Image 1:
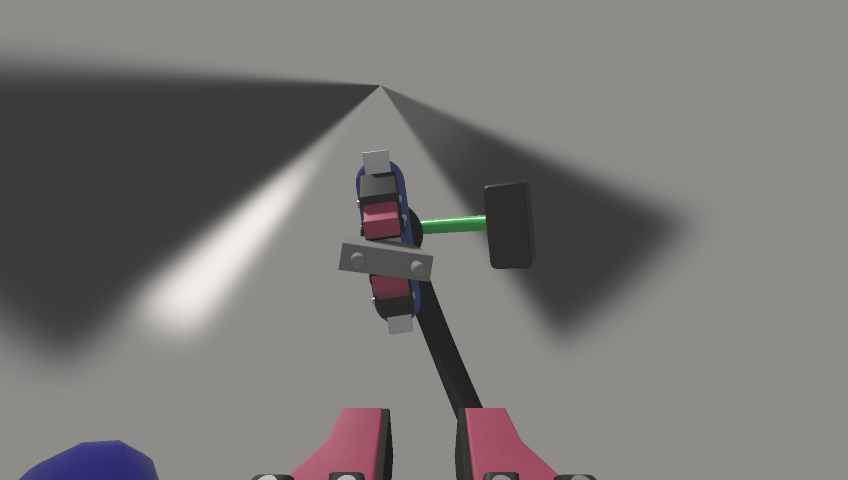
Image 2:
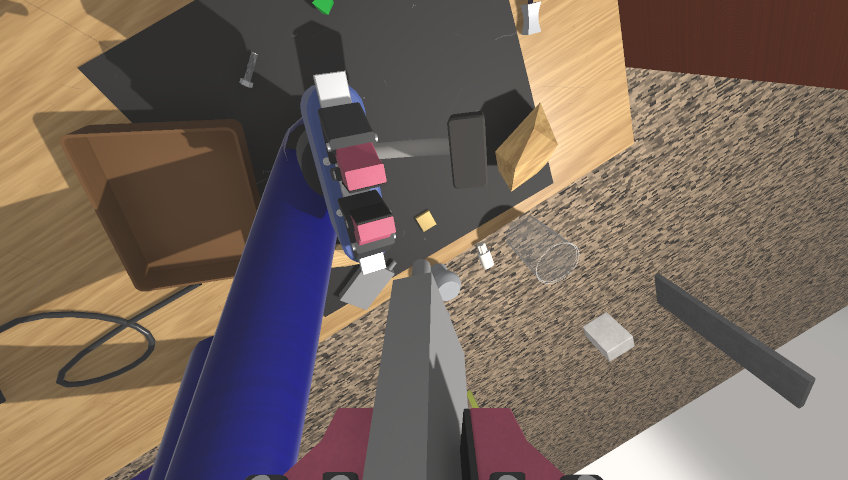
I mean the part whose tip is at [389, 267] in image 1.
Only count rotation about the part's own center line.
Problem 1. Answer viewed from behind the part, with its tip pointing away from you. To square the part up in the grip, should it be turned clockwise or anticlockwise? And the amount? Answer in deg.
17° clockwise

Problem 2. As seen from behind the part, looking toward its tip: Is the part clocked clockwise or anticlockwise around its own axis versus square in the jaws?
Anticlockwise

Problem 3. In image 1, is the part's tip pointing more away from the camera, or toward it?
Toward

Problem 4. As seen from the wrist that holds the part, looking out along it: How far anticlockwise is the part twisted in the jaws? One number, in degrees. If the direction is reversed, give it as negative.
17

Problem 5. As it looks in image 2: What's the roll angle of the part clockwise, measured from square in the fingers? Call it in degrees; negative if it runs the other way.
-17
